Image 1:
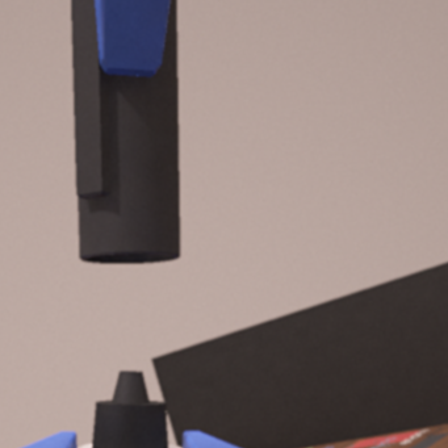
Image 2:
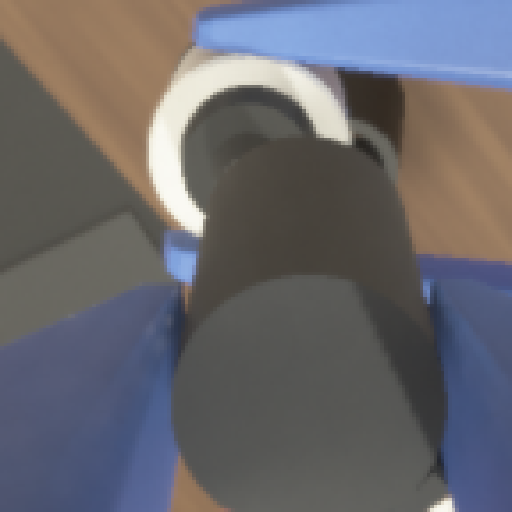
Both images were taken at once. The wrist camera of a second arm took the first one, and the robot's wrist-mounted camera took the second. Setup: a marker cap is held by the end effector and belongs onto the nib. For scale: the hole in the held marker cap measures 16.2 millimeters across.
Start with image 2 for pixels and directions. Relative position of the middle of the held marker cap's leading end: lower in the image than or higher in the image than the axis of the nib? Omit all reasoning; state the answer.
Lower
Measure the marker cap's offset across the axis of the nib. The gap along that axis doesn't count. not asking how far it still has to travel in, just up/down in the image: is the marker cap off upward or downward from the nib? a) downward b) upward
a
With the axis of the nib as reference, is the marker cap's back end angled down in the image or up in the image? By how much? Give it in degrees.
Down, 2°
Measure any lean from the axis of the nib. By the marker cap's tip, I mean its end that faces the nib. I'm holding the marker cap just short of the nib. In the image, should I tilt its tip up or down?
Down
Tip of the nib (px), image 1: [131, 371]
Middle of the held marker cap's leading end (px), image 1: [130, 259]
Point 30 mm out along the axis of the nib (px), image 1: [132, 210]
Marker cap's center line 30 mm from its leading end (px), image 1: [126, 85]
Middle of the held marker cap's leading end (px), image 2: [305, 234]
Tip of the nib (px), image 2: [246, 179]
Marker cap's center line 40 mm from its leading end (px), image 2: [308, 373]
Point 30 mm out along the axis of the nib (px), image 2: [237, 245]
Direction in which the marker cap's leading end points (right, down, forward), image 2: [0.00, -0.25, 0.97]
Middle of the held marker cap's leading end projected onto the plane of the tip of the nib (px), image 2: [304, 191]
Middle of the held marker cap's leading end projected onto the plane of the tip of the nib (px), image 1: [129, 372]
